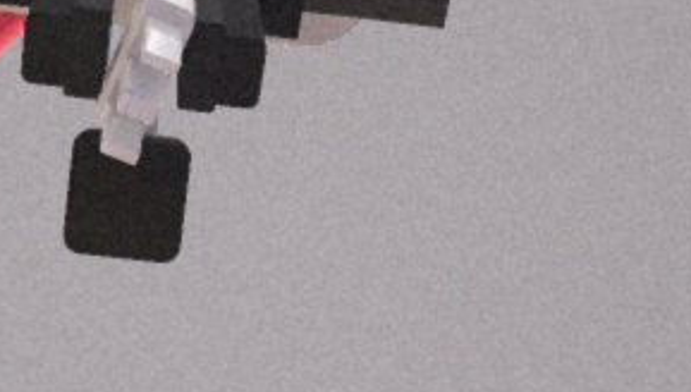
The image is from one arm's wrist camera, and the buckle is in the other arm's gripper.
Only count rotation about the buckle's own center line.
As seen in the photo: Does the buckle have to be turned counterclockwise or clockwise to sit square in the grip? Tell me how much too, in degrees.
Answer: 17° counterclockwise

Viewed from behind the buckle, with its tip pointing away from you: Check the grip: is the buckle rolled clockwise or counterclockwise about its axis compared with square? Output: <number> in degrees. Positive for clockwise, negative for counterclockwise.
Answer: -17
